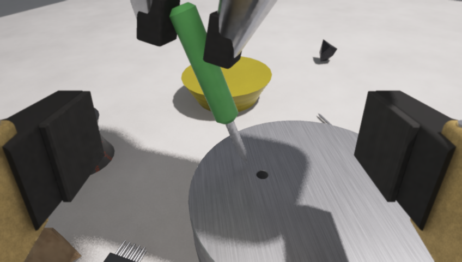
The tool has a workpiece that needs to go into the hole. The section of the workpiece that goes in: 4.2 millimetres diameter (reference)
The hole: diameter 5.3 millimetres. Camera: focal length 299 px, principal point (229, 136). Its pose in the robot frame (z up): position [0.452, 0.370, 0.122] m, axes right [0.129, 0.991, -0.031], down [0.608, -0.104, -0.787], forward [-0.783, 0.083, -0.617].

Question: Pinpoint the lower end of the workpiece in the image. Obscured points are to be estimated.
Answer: (246, 163)
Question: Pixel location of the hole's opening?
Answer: (262, 174)
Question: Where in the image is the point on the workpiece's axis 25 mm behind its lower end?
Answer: (227, 118)
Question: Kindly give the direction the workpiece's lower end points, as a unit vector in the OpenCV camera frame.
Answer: [0.36, 0.82, 0.45]
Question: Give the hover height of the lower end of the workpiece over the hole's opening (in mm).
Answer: 2
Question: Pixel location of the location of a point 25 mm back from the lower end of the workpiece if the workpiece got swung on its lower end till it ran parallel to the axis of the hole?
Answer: (247, 119)
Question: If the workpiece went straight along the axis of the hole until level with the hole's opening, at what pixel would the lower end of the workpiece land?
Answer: (246, 165)
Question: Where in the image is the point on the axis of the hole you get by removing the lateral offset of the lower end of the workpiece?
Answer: (262, 171)
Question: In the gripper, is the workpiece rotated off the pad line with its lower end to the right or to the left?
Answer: right
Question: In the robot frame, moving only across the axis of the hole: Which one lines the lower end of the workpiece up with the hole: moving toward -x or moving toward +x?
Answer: +x
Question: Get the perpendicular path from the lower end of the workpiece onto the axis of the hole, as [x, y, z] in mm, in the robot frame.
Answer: [6.7, 6.1, 0.0]
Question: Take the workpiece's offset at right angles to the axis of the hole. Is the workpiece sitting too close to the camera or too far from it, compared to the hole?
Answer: Too far
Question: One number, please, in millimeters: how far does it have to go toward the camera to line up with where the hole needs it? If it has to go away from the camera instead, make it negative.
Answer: +5 mm
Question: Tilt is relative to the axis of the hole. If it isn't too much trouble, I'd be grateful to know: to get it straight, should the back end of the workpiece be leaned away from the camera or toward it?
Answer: Toward
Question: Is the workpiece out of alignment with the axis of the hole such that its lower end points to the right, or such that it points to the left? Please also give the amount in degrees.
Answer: 19.8° right
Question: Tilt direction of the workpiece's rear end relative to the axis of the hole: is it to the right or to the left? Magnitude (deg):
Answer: 19.8° left
